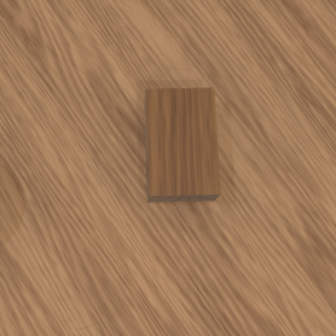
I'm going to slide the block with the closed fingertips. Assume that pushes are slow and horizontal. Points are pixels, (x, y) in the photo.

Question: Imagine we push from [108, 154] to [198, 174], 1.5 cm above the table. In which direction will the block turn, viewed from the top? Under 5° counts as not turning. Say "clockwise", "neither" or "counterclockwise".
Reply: counterclockwise
